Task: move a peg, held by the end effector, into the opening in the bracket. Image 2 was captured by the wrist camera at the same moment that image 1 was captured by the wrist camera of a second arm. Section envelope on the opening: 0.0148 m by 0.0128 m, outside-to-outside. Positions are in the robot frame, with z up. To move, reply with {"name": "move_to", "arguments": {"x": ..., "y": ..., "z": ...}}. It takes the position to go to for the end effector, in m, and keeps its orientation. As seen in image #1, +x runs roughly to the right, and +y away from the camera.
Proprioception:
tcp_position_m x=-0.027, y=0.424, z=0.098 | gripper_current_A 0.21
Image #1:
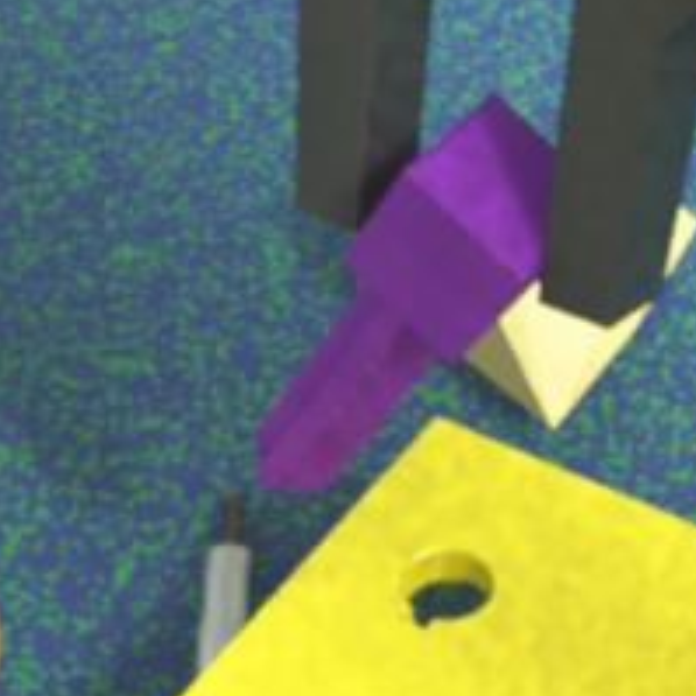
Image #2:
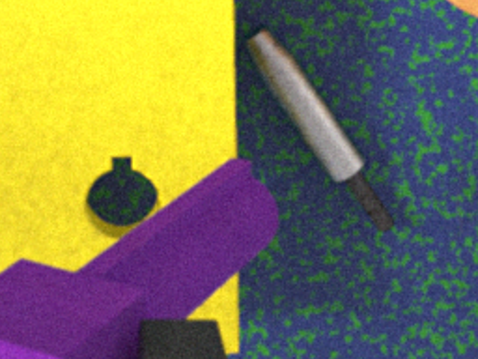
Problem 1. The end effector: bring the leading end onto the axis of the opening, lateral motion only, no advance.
{"name": "move_to", "arguments": {"x": -0.008, "y": 0.423, "z": 0.098}}

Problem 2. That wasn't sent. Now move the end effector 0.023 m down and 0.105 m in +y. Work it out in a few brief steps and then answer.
Now at x=-0.027, y=0.424, z=0.098
Move by x=0.000, y=0.105, z=-0.023
x: -0.027 + 0.000 = -0.027
y: 0.424 + 0.105 = 0.529
z: 0.098 - 0.023 = 0.075
=> {"name": "move_to", "arguments": {"x": -0.027, "y": 0.529, "z": 0.075}}
